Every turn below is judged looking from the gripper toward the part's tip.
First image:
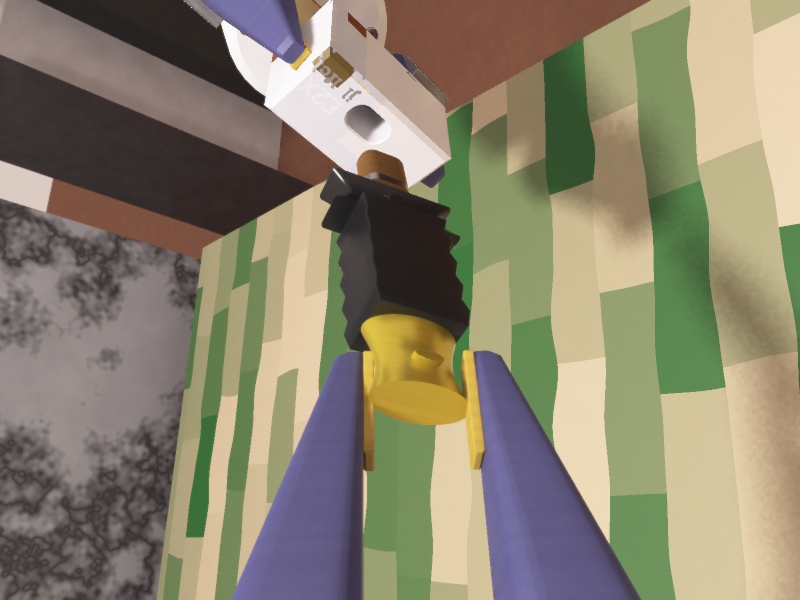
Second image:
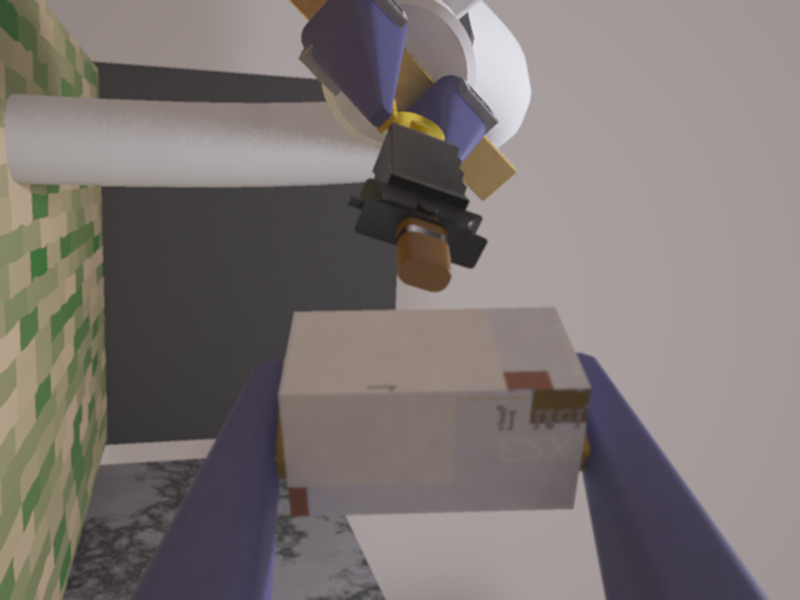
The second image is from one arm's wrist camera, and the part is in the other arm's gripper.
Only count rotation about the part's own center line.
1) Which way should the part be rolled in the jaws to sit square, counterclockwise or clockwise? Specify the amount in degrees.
25° counterclockwise

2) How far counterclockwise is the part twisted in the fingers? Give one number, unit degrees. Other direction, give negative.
-25

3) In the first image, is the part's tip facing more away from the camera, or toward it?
away
